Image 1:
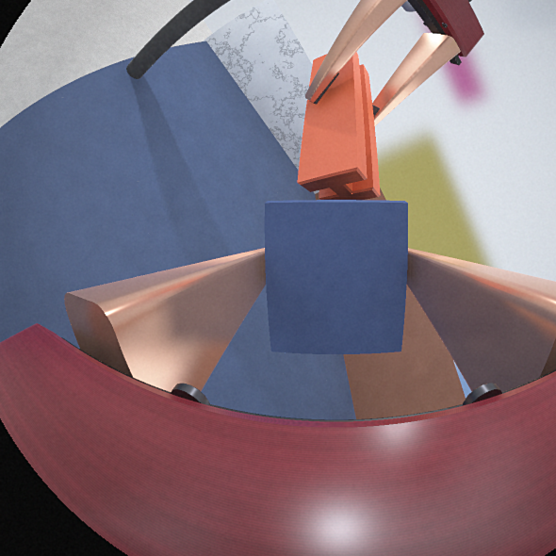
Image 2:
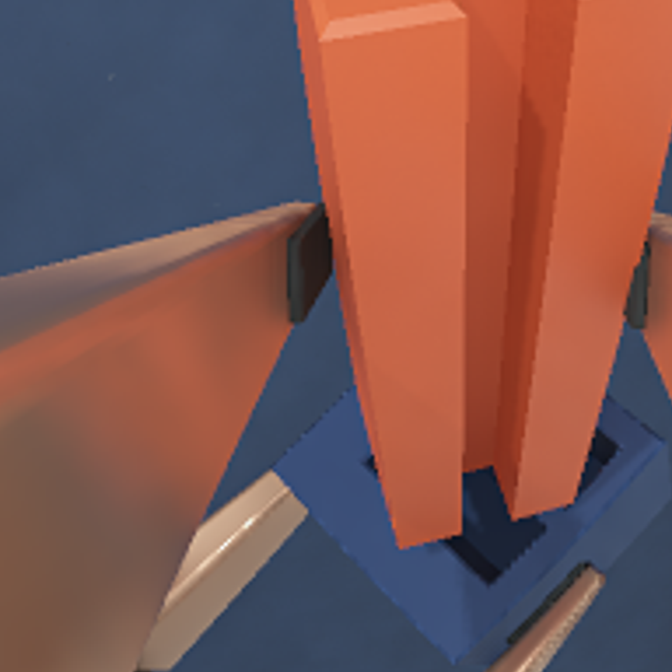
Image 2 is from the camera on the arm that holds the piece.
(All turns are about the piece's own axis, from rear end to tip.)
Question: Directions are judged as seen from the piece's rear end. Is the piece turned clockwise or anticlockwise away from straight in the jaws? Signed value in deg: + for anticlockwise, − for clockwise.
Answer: +17
